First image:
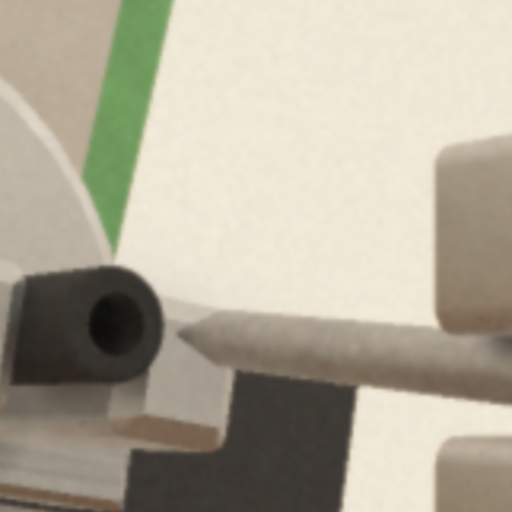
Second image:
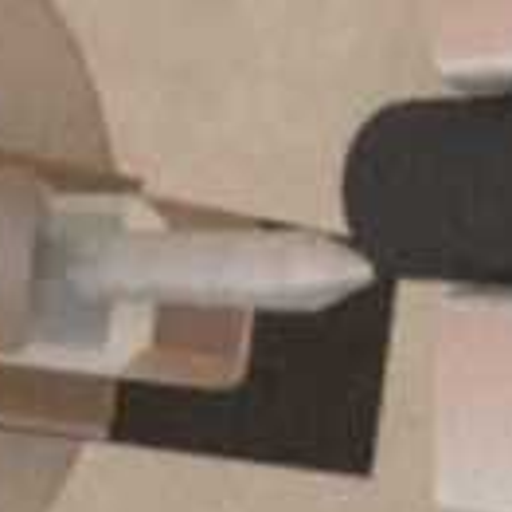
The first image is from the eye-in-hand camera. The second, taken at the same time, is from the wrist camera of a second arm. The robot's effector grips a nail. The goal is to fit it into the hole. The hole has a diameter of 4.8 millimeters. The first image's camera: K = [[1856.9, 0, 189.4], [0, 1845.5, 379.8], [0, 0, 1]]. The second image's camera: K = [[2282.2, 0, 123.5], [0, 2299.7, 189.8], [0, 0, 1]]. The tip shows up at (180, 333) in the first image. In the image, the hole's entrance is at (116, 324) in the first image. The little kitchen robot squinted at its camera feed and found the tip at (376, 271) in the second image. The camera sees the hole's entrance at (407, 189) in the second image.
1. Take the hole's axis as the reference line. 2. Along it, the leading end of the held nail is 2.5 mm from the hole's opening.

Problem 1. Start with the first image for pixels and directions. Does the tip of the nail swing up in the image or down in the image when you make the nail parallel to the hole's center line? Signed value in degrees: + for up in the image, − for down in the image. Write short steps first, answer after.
Tip at (180, 333)
30 mm back along its center line: (445, 362)
If it were straight, that would be at (447, 318)
The difference has a component of 44.1 px down in the image
At about 16.66 px/mm, that's 44.1 / 16.66 = 2.6 mm
Its tail end leans asin(2.6 / 30) = 5° that way, so its tip points up in the image
Answer: -5

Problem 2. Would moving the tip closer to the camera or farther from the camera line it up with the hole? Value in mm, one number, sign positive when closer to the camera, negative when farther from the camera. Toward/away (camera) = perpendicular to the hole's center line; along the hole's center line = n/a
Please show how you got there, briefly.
The first image: tip at (180, 333), hole at (116, 324)
The second image: tip at (376, 271), hole at (407, 189)
Let g be the gap along the axis, d the offset away from the first image's camera, and s the offset downward in the first image
s ≈ 1.0 mm
In the first image it looks 4.6 mm out along the axis: 0.5 g + 0.86 d - 0.01 s = 4.6
In the second image it looks 4.0 mm across the axis (down is positive): 0.97 d + 0.24 s = 4.0
Solving: g = 2.6 mm, d = 3.9 mm
Answer: 3.9

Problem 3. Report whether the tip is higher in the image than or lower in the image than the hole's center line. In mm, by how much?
1.0 mm lower
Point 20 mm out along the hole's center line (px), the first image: (272, 313)
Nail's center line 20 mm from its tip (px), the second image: (183, 267)
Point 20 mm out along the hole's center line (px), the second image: (181, 191)
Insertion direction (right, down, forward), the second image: [0.53, 0.00, -0.85]
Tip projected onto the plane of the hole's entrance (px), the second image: (407, 272)
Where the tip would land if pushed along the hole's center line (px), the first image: (162, 334)
